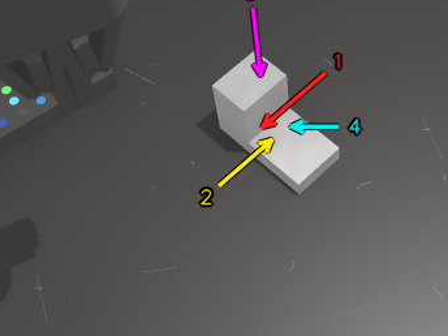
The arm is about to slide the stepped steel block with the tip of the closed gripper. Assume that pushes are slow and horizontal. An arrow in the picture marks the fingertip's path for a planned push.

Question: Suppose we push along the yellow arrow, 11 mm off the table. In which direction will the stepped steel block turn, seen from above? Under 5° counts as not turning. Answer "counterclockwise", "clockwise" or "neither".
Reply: counterclockwise
